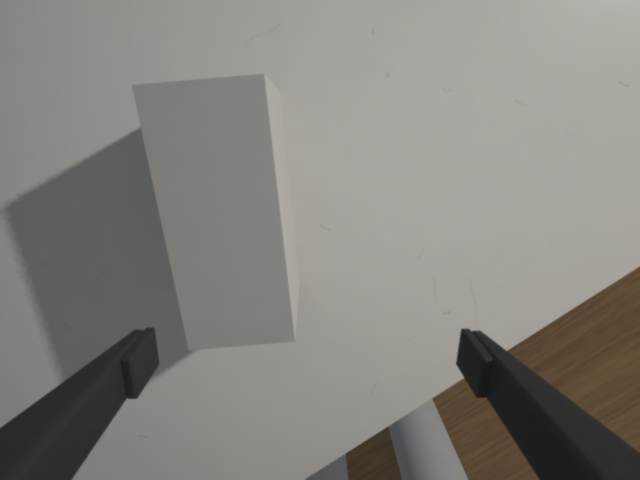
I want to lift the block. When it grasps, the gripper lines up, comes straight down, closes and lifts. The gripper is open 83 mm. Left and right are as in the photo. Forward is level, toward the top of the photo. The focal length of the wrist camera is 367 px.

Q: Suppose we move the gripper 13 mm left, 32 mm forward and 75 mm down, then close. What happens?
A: A finger hits the block on the way in.

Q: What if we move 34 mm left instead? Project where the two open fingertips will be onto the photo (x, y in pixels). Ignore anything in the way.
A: [29, 347] and [335, 348]

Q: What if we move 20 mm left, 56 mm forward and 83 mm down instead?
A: [169, 129] and [356, 132]

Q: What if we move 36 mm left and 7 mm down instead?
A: [42, 333] and [328, 334]

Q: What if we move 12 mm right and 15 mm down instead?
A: [216, 317] and [477, 318]
